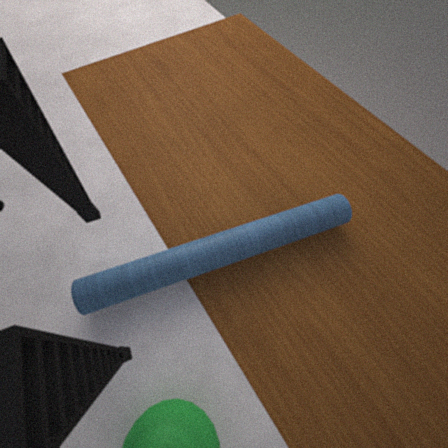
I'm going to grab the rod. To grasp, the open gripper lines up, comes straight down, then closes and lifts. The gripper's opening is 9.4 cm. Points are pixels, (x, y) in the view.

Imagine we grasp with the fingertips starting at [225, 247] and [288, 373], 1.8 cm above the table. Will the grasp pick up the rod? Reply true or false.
false
